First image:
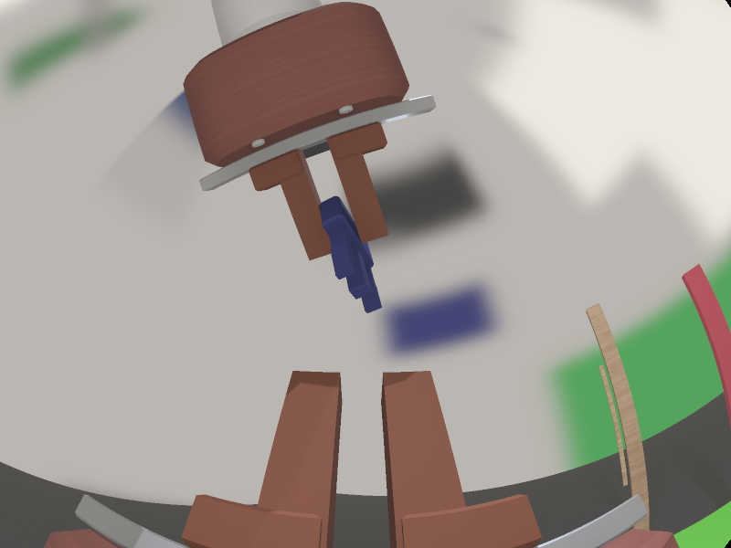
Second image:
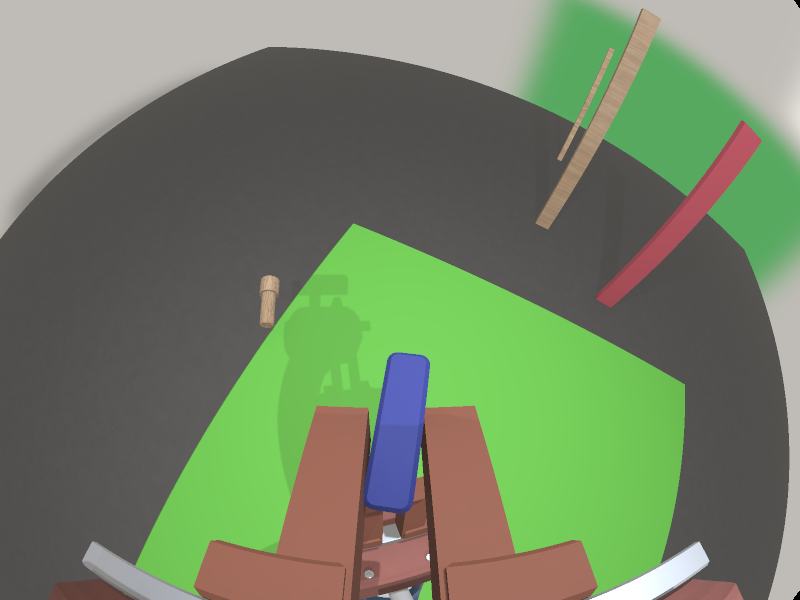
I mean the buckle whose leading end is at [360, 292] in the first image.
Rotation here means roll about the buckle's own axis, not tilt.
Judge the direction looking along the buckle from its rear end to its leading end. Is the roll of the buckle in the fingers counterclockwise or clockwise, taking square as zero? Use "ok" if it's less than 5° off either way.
Clockwise

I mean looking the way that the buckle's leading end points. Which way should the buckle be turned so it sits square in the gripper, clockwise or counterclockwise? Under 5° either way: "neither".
Counterclockwise

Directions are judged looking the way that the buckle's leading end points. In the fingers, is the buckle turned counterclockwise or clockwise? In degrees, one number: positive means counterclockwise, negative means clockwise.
-8

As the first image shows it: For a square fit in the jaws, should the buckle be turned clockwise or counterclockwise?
Clockwise

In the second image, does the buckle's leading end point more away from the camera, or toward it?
Away
